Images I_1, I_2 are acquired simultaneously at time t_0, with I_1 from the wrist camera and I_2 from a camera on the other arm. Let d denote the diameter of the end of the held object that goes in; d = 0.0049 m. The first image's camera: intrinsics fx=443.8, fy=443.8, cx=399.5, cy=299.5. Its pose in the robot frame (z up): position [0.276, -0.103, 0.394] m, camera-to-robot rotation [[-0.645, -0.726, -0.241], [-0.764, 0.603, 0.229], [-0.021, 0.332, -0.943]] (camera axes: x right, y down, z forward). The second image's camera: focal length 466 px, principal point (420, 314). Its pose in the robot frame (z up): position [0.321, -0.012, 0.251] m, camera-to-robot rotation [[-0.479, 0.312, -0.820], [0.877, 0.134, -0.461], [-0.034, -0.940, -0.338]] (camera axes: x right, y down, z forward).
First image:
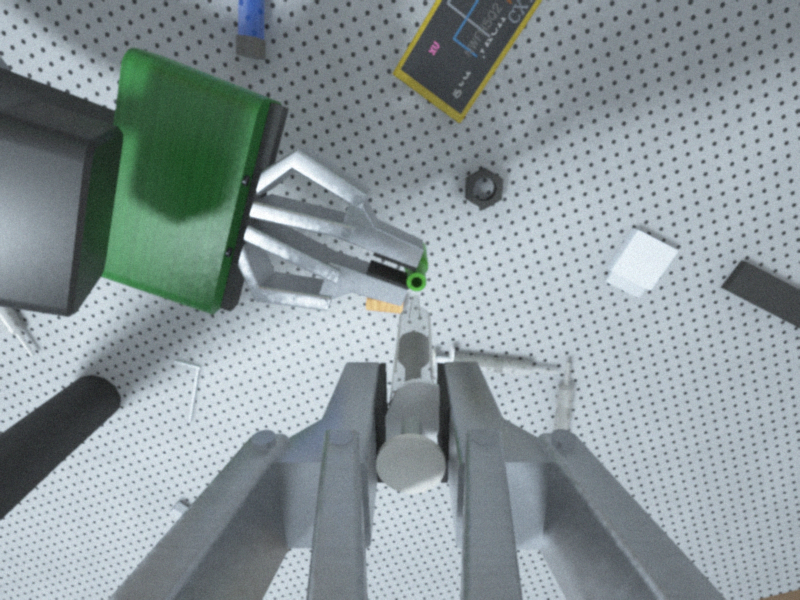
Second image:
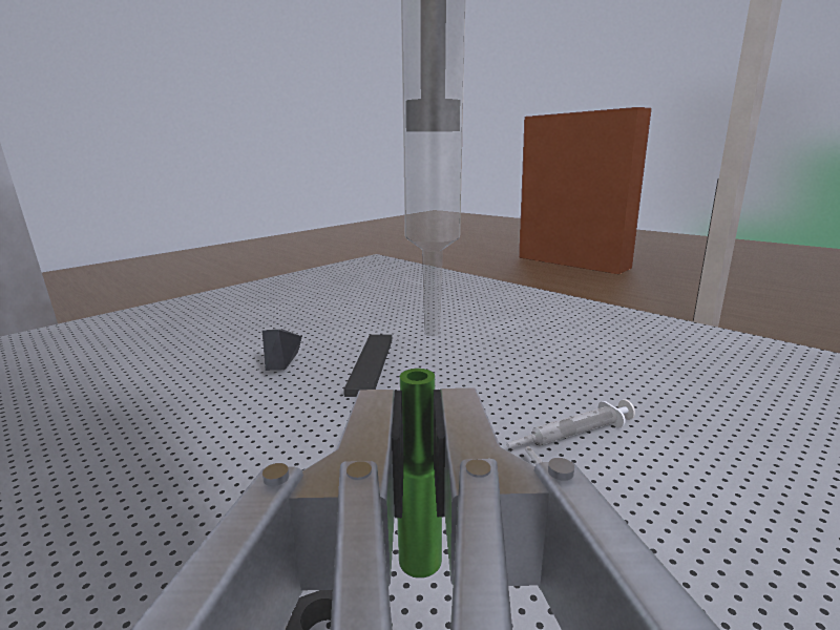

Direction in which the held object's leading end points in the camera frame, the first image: [0.04, -0.35, 0.94]
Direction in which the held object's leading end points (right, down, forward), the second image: [0.01, 0.94, 0.35]
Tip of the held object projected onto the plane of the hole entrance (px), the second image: (432, 374)

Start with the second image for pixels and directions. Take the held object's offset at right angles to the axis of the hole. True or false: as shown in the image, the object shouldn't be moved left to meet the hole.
False

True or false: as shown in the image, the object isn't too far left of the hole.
True
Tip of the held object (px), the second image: (432, 333)
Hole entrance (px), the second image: (417, 375)
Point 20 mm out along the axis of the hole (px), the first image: (417, 297)
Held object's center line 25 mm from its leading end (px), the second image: (432, 233)
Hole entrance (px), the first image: (416, 282)
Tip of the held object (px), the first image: (415, 298)
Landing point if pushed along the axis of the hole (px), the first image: (415, 290)

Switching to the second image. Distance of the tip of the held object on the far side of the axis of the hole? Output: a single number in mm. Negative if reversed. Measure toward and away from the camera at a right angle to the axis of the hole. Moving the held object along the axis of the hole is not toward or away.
0.7

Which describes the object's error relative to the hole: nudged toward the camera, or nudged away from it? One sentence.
It's nudged away from the camera.

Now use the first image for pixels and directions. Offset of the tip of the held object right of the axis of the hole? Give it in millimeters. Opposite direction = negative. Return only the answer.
-0.9

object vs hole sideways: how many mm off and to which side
0.9 mm, left
